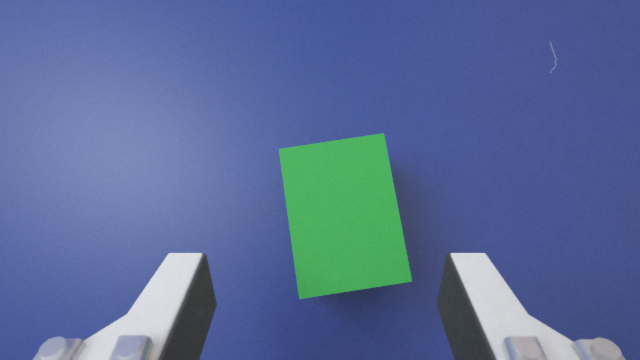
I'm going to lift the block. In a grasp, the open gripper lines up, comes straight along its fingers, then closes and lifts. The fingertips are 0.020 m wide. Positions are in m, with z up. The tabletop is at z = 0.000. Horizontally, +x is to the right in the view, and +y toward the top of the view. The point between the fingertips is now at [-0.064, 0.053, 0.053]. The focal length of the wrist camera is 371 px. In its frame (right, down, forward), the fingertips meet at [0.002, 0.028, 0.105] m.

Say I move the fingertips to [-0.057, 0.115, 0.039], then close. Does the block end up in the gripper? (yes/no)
no

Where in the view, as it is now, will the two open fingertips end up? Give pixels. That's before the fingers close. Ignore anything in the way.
[252, 94] and [439, 93]

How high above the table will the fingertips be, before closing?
0.039 m
